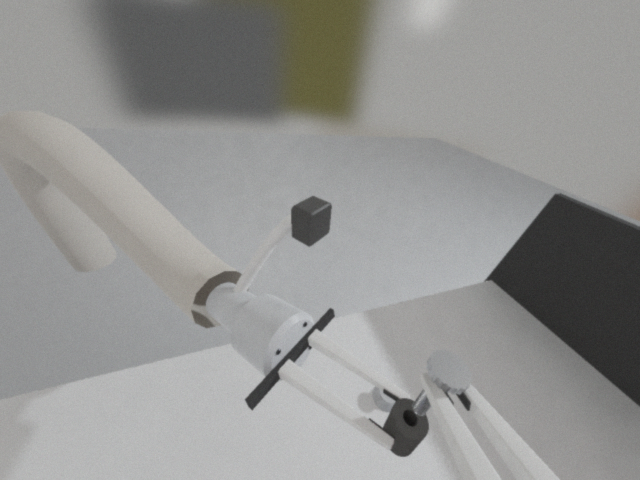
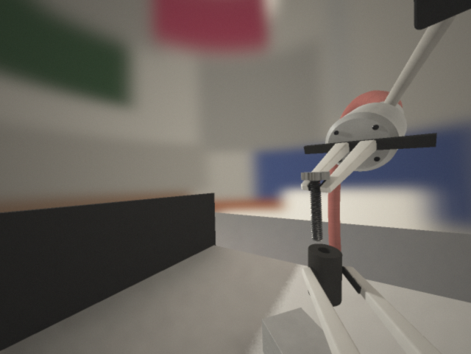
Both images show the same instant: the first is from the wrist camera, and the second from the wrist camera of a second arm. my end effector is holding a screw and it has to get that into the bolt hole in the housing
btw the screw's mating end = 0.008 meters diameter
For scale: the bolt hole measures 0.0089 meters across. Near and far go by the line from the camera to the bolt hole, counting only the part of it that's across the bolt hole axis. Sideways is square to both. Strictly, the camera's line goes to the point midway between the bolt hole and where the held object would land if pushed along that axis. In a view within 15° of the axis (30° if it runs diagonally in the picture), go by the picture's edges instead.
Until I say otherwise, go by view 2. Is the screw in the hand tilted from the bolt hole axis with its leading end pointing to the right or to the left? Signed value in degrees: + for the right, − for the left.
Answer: 1.9
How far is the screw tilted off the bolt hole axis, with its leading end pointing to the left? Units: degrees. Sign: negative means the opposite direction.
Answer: -1.9
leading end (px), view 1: (418, 408)
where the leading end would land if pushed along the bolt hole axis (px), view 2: (317, 249)
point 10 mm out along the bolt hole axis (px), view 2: (324, 237)
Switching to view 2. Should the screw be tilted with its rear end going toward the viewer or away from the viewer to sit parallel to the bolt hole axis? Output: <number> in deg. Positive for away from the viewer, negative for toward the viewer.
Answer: -1.2
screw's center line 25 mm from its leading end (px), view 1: (432, 390)
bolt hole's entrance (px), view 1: (410, 417)
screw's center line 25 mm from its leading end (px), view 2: (316, 206)
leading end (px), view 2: (317, 239)
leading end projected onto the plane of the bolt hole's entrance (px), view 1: (415, 413)
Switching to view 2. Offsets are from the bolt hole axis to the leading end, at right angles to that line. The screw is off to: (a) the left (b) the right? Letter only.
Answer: a
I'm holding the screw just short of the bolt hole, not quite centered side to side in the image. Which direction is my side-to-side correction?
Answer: Rightward.
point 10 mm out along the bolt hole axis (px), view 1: (414, 411)
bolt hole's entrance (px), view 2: (324, 250)
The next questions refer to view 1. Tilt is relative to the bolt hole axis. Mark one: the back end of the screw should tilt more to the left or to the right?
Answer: left
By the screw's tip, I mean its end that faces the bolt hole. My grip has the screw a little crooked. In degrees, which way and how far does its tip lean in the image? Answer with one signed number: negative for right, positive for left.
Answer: 2.2°
